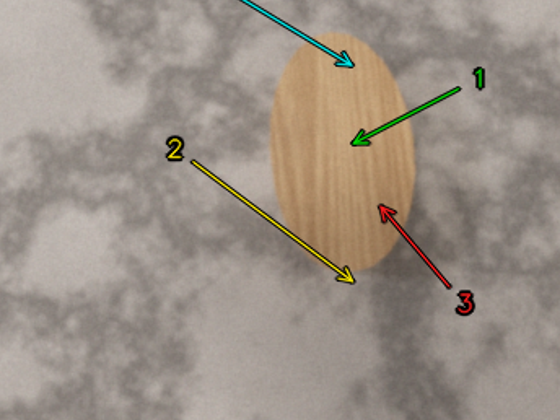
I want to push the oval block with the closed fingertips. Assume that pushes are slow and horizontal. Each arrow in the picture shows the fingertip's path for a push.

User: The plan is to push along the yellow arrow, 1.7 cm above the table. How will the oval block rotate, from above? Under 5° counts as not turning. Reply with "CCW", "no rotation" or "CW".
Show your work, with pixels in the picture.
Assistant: The push goes from (192, 161) to (352, 281).
In the picture, it goes mostly right.
The center of mass is at (338, 152).
The push's line passes below the center of mass.
Pushing right, below the center of mass, turns it counterclockwise.
Answer: CCW
